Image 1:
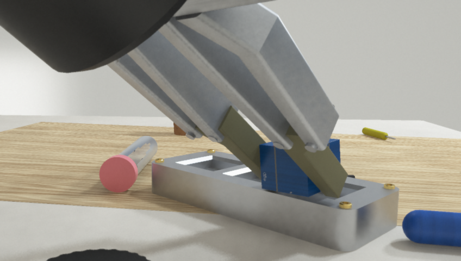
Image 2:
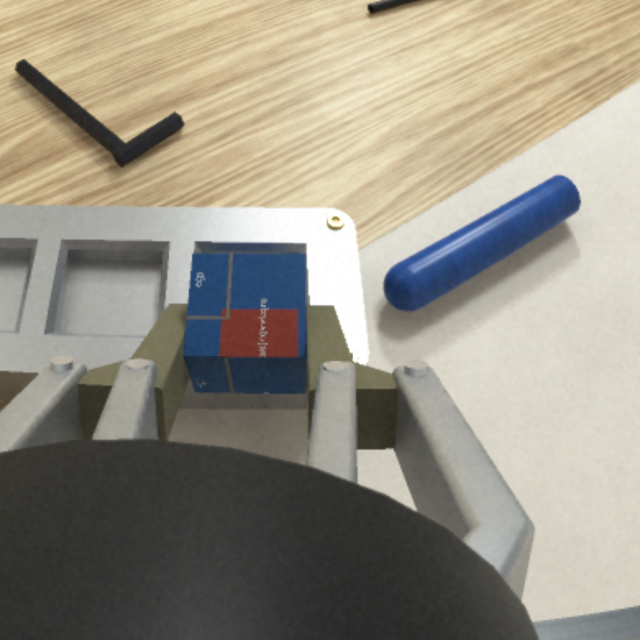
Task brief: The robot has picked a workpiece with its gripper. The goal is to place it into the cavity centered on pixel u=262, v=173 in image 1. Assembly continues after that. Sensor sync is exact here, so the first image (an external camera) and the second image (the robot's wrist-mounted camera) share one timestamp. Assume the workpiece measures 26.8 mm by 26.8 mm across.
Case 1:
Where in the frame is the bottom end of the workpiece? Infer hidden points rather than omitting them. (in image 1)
(301, 185)
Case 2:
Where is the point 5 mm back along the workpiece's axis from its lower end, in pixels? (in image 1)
(301, 175)
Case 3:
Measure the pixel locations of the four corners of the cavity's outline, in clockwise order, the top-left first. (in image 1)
(227, 173), (258, 165), (297, 173), (267, 182)
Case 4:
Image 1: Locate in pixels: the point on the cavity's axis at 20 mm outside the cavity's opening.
(263, 138)
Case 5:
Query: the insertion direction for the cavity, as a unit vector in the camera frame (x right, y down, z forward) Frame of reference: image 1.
[-0.02, 0.99, 0.13]
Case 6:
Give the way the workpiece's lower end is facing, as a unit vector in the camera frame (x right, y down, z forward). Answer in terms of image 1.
[0.07, 0.99, 0.13]
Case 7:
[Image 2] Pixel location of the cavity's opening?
(108, 286)
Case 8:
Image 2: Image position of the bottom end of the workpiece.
(251, 344)
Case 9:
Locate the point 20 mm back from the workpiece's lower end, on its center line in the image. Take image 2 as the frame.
(246, 305)
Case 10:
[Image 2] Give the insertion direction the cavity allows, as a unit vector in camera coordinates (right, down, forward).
[-0.06, 0.65, 0.75]
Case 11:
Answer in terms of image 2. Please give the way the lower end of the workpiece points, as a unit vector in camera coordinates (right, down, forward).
[0.00, 0.61, 0.79]
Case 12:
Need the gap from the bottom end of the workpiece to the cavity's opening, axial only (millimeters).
4.2 mm
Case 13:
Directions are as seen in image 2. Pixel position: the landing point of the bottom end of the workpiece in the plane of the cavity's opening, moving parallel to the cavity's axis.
(251, 352)
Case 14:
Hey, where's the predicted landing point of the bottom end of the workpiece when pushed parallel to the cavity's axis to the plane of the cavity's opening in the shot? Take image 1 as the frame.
(301, 194)
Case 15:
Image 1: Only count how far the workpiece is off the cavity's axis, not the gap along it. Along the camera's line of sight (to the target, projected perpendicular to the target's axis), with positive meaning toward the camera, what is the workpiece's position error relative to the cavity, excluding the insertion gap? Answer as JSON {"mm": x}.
{"mm": 38.7}
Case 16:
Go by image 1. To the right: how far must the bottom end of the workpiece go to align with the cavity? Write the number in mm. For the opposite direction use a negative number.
-20.1
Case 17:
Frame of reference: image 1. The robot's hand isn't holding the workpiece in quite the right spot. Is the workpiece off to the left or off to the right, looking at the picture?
It's off to the right.
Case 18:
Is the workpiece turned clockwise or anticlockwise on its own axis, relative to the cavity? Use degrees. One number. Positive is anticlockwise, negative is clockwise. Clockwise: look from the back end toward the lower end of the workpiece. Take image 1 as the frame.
-2
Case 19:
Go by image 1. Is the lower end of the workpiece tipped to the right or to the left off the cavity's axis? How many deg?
right, 5 deg
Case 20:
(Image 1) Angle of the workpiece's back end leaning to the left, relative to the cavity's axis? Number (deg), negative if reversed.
5
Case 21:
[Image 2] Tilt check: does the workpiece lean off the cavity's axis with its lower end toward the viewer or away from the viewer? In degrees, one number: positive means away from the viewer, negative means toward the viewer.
3
